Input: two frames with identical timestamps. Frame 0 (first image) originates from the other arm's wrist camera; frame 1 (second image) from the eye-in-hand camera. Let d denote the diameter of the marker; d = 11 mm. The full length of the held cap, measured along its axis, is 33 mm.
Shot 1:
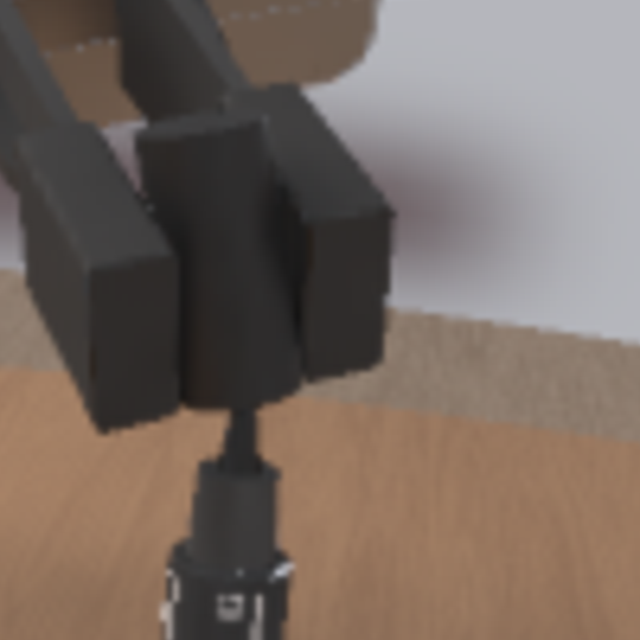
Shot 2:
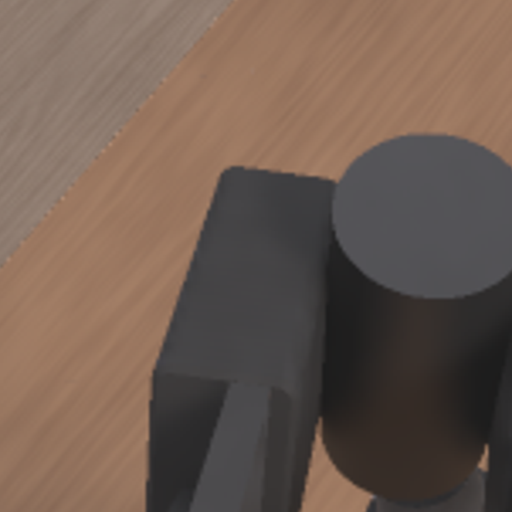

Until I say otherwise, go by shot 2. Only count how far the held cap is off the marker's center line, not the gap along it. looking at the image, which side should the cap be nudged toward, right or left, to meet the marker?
right
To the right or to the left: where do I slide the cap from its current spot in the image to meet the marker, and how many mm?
To the right, 0.6 mm
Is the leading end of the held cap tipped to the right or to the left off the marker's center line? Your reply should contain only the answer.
Left
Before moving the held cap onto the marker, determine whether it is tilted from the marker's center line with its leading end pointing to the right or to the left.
Left
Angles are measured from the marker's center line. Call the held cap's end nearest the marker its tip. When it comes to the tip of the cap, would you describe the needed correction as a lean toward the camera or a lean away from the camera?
Toward
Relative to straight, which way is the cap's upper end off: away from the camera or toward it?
Its upper end is off toward the camera.
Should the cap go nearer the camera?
No
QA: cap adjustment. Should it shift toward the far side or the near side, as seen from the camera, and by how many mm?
Far side, 1.8 mm
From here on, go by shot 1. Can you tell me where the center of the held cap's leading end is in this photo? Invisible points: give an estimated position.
[240, 392]
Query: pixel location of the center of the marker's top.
[244, 411]
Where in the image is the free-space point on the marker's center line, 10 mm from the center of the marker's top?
[252, 330]
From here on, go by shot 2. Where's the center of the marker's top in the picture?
[409, 419]
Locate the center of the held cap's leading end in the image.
[404, 426]
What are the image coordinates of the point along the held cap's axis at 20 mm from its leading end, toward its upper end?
[420, 305]
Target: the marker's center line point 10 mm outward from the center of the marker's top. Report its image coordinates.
[392, 355]
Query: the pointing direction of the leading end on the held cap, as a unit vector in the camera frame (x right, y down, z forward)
[-0.07, 0.54, 0.84]
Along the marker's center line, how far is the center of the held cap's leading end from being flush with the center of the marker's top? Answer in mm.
1.8 mm
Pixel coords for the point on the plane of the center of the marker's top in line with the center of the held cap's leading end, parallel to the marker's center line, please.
[407, 437]
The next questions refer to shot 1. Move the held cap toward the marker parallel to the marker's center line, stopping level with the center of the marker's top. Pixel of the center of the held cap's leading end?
[239, 406]
